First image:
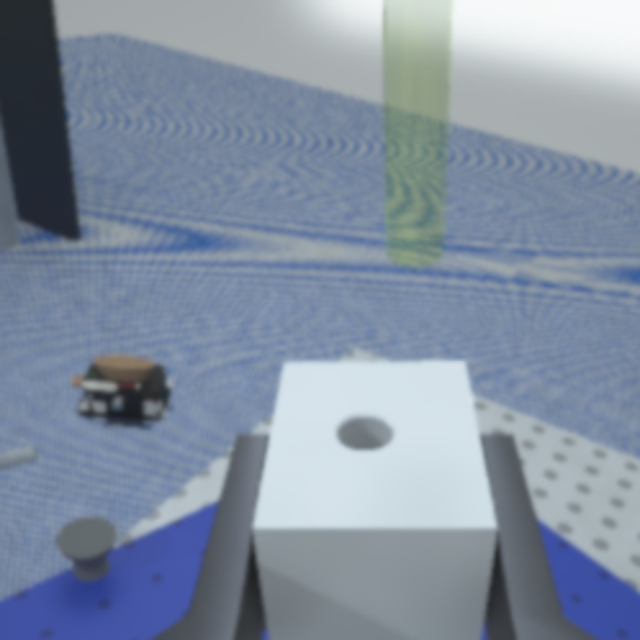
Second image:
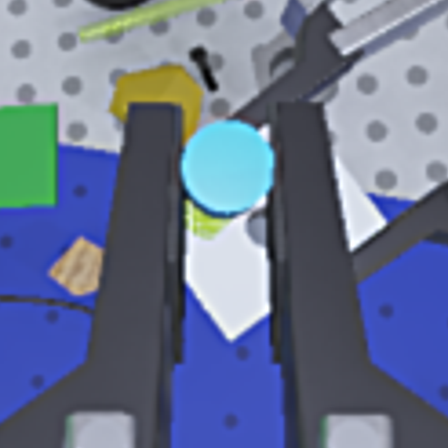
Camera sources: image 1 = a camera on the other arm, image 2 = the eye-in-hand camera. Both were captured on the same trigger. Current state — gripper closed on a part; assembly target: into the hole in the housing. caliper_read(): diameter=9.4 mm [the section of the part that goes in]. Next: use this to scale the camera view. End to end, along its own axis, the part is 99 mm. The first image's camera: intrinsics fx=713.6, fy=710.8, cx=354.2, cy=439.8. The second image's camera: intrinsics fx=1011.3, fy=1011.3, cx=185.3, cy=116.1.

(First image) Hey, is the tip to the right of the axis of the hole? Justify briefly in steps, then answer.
Tip at [414, 255], hole at [365, 431]
Gap along the axis ≈ 28.0 mm
Pushed straight in, it lands at [409, 395]
Its miss has a component of 44.2 px to the right
Scale that way ≈ 5.46 px/mm
Offset = 44.2 / 5.46 = 8.1 mm
Final answer: yes
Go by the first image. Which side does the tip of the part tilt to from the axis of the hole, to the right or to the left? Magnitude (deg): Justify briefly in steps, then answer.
Tip at [414, 255]
30 mm back along its center line: [417, 54]
If it were straight, that would be at [422, 52]
The difference has a component of 5.1 px to the left
At about 7.22 px/mm, that's 5.1 / 7.22 = 0.7 mm
Its back end leans asin(0.7 / 30) = 1° that way, so its tip points to the right
Final answer: 1° right
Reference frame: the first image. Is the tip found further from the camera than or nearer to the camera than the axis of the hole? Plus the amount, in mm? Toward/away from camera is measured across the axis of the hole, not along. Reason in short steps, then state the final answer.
Tip at [414, 255], hole at [365, 431]
Gap along the axis ≈ 28.0 mm
Pushed straight in, it lands at [409, 395]
Its miss has a component of 36.5 px further from the camera
Scale that way ≈ 3.17 px/mm
Offset = 36.5 / 3.17 = 11.5 mm
Final answer: 11.5 mm further
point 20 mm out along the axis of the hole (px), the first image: [364, 332]
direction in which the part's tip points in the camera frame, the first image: [0.04, 0.76, 0.64]
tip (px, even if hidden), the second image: [206, 219]
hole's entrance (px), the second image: [266, 226]
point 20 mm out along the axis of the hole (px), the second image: [270, 221]
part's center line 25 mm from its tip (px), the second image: [210, 210]
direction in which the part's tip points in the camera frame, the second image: [-0.01, 0.17, 0.99]
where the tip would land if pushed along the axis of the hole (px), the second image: [209, 226]
